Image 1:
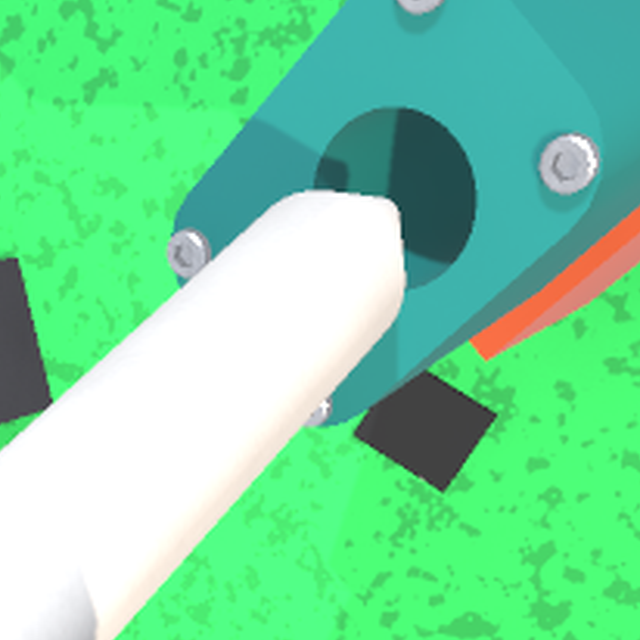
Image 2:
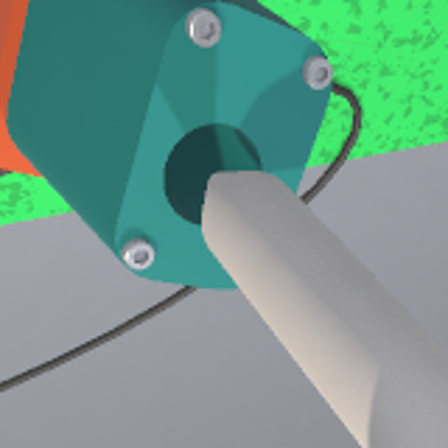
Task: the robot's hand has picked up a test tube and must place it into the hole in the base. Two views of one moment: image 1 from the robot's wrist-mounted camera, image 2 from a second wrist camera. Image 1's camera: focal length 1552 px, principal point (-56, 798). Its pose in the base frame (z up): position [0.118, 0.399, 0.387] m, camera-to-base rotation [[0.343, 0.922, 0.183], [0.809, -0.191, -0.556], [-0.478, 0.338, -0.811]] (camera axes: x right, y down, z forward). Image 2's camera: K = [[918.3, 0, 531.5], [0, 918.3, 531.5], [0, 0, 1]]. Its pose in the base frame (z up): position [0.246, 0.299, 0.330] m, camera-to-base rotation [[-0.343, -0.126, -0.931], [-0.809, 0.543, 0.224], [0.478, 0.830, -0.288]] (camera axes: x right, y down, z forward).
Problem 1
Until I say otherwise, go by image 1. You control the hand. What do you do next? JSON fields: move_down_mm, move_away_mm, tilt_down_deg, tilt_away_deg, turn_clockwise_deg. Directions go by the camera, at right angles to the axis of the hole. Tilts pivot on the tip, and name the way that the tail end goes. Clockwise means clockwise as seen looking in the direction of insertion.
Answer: {"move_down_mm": -1.0, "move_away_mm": 0.2, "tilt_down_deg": -9, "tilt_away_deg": 3, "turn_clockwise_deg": 0}

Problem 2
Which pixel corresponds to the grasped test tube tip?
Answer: (379, 217)

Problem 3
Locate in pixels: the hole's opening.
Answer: (391, 201)

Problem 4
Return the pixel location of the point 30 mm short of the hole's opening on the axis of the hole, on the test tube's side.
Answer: (259, 271)

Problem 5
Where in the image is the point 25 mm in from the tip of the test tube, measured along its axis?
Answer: (293, 305)

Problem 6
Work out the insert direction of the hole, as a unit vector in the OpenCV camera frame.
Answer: [0.65, -0.48, 0.59]

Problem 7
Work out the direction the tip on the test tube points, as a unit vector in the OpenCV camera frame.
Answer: [0.54, -0.60, 0.59]

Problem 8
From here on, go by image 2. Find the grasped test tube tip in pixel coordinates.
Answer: (219, 184)

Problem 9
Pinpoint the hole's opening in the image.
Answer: (214, 176)

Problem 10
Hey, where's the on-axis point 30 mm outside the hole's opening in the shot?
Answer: (293, 248)

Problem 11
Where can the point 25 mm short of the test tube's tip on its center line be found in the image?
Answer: (267, 239)

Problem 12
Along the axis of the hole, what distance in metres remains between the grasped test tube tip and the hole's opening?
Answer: 0.004 m

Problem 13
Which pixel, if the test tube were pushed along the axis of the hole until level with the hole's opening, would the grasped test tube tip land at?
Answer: (209, 174)

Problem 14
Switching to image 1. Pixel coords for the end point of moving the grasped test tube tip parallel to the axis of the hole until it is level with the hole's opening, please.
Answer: (396, 208)

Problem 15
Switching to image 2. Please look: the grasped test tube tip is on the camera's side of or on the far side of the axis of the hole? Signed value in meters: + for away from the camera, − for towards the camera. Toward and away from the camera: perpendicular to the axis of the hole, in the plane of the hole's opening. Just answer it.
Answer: -0.001

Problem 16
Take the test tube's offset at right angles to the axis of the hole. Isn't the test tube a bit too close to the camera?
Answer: Yes
